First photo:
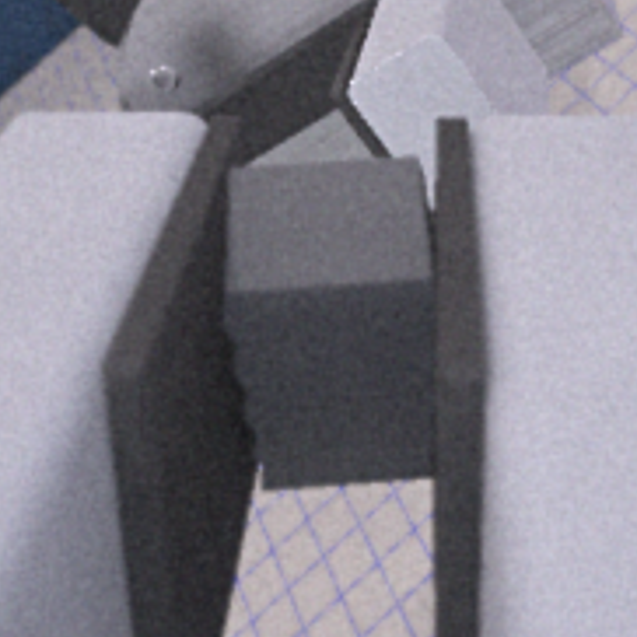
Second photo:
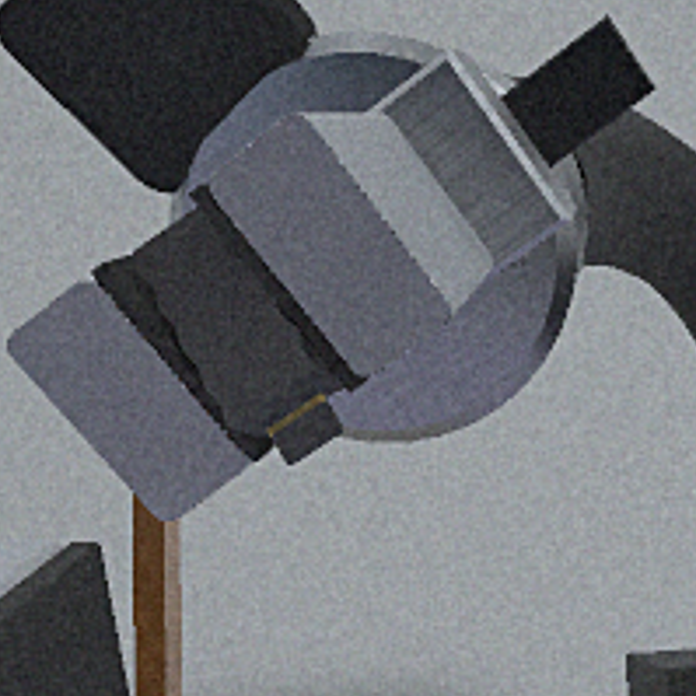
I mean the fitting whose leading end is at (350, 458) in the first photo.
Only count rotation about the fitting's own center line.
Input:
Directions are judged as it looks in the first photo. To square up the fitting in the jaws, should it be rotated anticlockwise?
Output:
no
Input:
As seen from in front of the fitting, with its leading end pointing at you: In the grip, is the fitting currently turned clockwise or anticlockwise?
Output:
clockwise
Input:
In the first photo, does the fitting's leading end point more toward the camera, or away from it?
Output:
away
